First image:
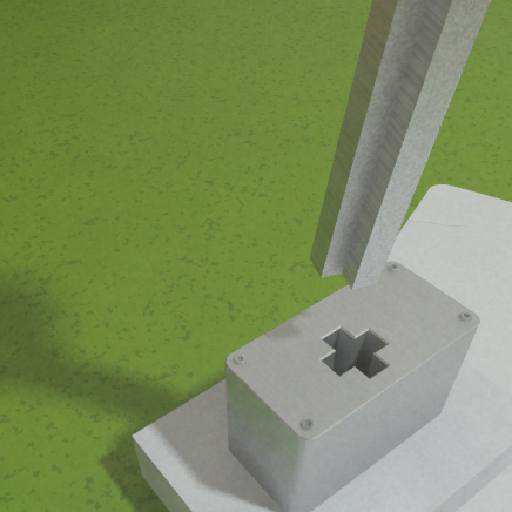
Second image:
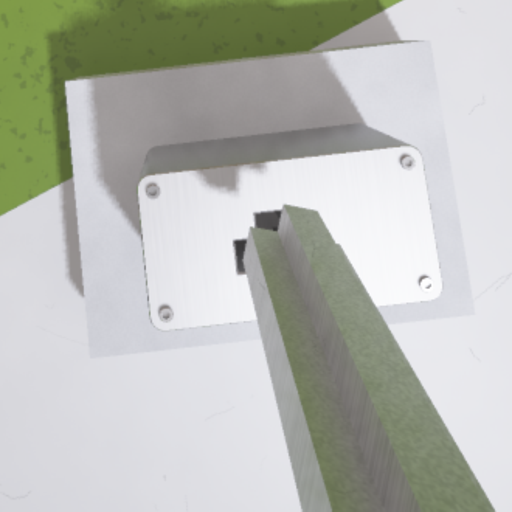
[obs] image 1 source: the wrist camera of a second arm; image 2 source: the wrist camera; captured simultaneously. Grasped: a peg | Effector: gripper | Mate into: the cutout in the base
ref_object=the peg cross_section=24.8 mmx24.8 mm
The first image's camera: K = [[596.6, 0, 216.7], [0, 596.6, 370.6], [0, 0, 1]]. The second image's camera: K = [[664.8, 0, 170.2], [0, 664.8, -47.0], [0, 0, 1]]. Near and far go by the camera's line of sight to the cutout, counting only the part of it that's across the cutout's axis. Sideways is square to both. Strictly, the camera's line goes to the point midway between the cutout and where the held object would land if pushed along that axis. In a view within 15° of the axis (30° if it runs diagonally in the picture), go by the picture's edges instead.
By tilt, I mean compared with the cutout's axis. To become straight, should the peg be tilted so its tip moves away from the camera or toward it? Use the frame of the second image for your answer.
It should be tilted so its tip moves away from the camera.
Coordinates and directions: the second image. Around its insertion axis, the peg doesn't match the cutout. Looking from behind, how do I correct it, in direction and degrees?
Counter-clockwise by 18°
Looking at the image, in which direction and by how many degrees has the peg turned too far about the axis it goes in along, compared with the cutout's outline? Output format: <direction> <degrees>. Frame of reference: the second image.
clockwise 18
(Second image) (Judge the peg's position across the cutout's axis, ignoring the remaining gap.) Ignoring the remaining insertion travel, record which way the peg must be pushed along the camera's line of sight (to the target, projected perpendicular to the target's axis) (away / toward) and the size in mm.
Away, 10.3 mm
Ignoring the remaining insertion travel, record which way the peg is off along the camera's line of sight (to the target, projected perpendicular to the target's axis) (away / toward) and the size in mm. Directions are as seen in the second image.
Toward, 10.3 mm
